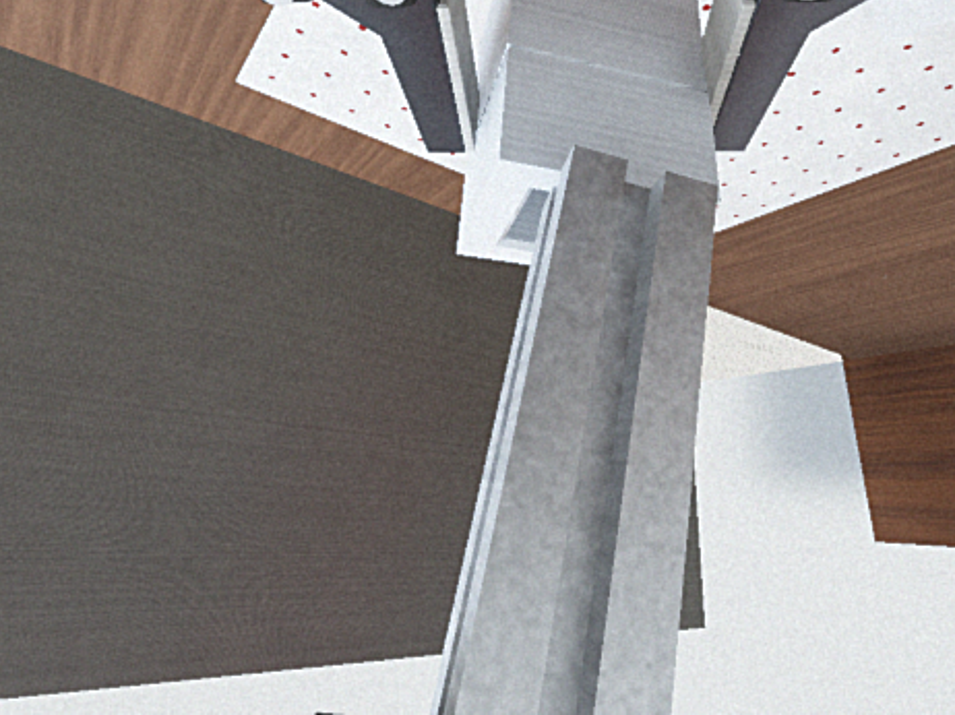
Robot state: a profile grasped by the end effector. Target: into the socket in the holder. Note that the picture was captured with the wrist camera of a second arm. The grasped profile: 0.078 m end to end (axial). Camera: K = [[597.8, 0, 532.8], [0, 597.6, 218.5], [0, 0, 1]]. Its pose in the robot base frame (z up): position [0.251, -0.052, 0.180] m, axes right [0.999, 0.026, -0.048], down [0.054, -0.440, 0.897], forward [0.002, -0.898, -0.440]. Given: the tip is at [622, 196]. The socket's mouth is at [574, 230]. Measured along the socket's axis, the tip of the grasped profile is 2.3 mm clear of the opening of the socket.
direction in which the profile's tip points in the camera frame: [0.20, -0.89, 0.41]
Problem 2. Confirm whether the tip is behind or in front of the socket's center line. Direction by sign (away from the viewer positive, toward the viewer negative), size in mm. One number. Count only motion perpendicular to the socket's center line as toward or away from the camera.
-16
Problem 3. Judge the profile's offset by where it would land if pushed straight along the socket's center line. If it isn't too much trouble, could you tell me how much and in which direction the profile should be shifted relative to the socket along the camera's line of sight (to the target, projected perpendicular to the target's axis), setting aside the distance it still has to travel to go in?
16 mm away from the camera
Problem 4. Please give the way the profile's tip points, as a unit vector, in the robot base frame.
[0.16, 0.03, -0.99]
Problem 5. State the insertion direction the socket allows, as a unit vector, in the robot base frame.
[-0.01, -0.01, -1.00]
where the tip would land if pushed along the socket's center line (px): [622, 182]
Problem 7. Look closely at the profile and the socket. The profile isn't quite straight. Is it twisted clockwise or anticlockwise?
anticlockwise
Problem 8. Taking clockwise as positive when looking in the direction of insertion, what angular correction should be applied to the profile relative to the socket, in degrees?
4.9°
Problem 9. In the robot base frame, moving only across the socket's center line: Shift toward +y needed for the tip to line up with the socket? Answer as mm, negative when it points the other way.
-17
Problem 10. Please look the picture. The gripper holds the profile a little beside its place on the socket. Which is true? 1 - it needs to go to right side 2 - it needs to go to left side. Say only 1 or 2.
2
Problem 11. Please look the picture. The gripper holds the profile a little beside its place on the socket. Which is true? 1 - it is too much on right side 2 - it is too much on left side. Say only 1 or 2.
1
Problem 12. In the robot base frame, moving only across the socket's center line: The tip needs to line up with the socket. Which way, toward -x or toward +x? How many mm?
-x, 6 mm
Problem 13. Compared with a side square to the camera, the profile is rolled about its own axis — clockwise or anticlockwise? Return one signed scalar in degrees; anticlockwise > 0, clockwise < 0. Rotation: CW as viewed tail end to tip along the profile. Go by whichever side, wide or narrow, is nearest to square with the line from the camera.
-14.3
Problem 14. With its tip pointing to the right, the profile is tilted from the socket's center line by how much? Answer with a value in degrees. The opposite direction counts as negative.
9.5
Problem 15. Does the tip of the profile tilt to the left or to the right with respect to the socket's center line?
right
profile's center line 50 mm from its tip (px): [558, 586]
